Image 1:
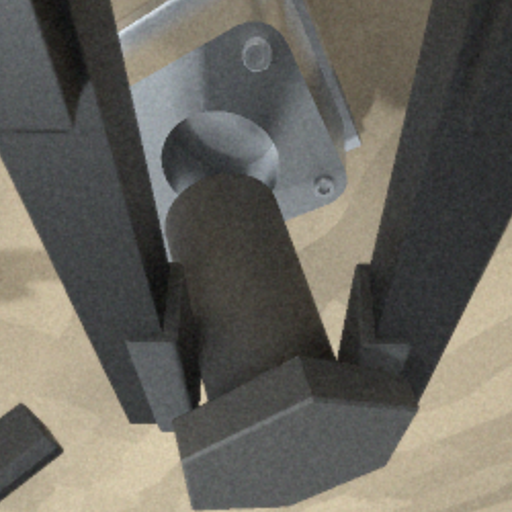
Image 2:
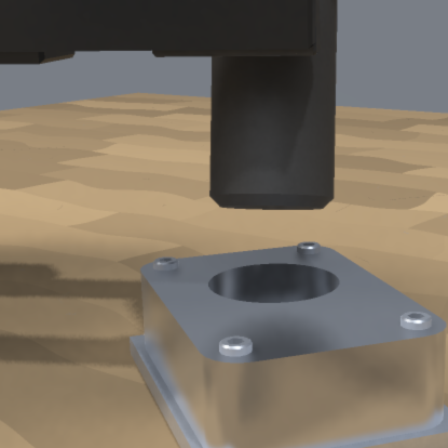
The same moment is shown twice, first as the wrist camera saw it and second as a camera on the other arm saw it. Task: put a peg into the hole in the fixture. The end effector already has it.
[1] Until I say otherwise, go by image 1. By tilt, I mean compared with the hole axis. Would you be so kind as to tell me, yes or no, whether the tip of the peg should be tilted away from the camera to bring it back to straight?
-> No
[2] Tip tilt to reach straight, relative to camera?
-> 2.1° toward the camera.
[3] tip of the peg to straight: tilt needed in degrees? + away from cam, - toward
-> -2.1°
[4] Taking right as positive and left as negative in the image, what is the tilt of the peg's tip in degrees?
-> -15.1°
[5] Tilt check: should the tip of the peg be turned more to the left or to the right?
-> right
